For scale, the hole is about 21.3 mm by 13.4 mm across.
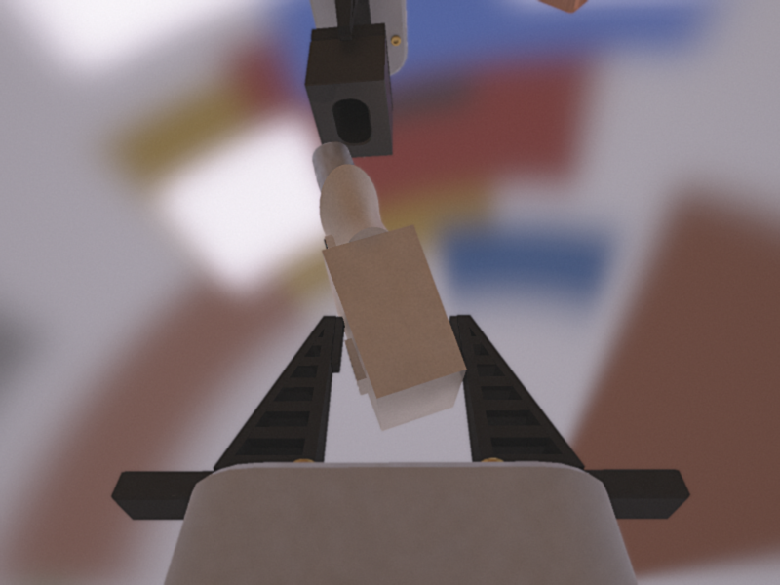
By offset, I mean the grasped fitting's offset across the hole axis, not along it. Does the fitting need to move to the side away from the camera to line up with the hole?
Yes
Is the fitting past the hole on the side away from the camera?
No
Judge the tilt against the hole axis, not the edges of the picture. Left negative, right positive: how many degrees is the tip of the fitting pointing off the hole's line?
-18°
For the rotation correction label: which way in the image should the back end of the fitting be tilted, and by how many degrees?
Left, 18°
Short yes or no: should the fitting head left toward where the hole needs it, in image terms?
No
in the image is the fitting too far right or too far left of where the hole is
too far left
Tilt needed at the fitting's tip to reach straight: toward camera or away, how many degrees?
Toward, 4°
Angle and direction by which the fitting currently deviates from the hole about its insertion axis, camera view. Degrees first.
4° clockwise
